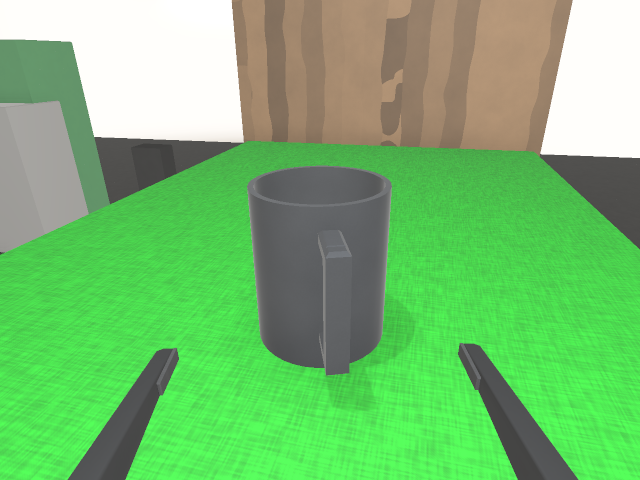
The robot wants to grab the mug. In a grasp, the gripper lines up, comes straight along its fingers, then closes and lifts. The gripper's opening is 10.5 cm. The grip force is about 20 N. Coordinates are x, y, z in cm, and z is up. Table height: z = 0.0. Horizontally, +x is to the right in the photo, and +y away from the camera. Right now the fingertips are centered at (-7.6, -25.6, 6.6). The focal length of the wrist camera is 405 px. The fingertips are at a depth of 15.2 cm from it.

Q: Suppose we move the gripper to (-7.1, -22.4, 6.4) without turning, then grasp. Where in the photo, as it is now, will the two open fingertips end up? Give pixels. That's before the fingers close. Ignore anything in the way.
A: (213, 308) and (447, 305)

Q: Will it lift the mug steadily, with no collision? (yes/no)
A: no
